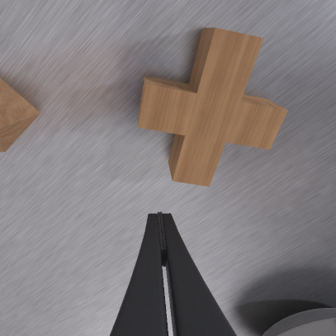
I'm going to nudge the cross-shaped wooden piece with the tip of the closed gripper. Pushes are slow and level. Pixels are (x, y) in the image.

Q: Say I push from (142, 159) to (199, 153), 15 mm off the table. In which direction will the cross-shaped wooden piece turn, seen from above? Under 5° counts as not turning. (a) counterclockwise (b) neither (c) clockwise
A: a
